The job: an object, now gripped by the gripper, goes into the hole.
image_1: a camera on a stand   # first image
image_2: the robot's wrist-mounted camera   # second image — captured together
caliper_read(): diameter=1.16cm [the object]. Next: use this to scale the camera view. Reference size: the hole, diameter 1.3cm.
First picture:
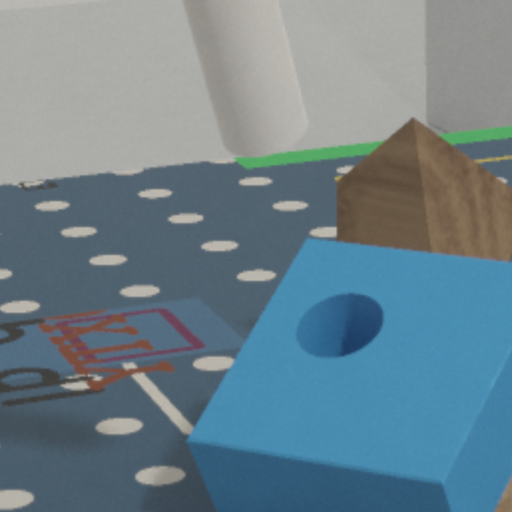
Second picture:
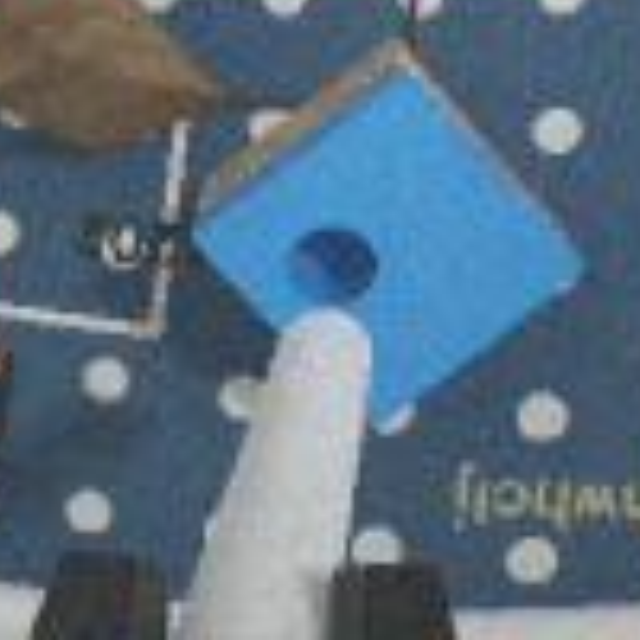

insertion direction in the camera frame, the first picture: [0.26, 0.58, 0.77]
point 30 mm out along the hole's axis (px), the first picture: x=285, y=162
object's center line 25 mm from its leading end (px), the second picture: x=311, y=407
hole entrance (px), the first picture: x=339, y=325
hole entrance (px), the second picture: x=332, y=266
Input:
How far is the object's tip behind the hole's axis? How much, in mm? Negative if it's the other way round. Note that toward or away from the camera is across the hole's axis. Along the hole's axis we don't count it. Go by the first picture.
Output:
1
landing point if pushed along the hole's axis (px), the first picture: x=330, y=325
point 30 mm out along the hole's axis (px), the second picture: x=331, y=329
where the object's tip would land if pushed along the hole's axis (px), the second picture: x=326, y=273
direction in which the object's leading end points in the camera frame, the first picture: [0.22, 0.64, 0.74]
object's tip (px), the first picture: x=264, y=130
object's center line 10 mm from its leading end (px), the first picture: x=247, y=64
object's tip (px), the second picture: x=324, y=351
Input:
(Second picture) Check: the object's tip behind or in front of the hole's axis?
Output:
behind
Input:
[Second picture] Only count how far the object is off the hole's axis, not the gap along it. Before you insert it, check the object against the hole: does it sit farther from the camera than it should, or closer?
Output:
Farther
